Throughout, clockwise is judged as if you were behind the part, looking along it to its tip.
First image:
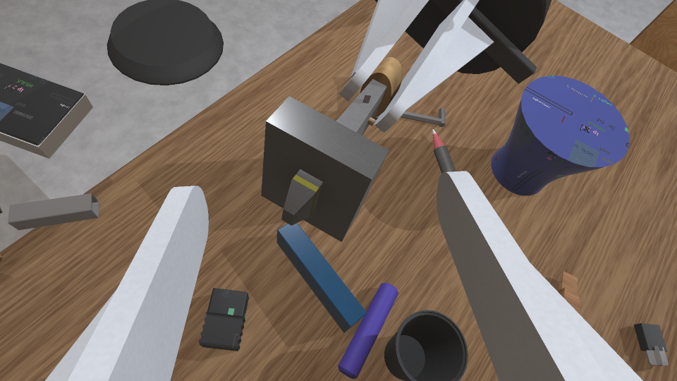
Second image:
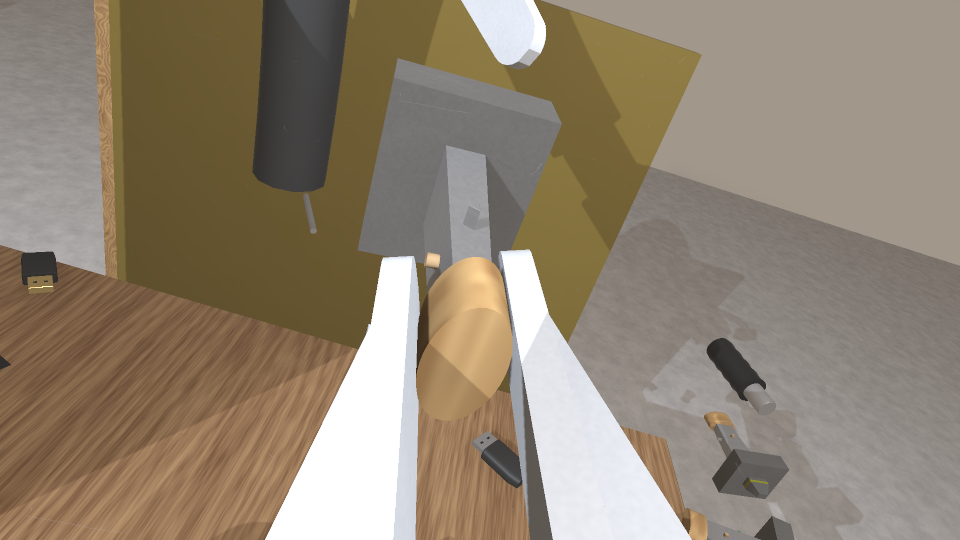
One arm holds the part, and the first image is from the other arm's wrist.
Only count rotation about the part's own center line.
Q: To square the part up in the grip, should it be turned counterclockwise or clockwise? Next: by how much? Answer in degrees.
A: 18 degrees counterclockwise
